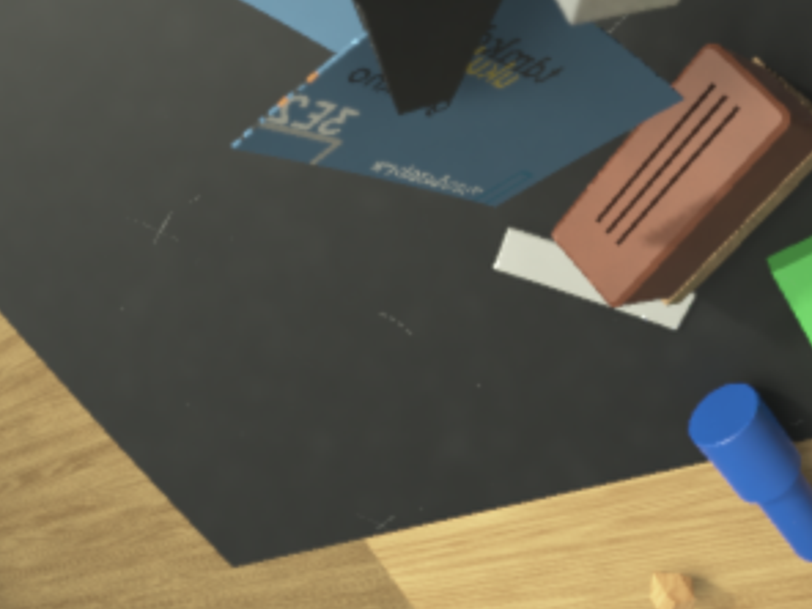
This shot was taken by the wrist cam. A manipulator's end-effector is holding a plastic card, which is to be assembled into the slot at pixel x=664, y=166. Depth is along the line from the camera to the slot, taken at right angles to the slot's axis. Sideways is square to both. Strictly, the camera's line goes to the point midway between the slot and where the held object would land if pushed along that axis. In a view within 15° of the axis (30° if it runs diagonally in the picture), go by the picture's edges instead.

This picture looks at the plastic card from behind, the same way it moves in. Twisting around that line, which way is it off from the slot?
Clockwise.
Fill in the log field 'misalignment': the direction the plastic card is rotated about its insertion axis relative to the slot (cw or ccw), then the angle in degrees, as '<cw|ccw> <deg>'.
cw 17
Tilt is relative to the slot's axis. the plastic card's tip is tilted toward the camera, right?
no
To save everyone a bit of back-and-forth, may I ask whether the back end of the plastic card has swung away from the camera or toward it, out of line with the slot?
Toward
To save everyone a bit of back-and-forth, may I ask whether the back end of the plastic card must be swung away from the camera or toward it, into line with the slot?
Away
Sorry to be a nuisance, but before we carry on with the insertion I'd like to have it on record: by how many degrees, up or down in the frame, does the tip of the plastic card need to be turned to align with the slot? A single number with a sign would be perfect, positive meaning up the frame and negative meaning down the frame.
+9°
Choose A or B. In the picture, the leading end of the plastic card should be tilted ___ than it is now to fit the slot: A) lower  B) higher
B
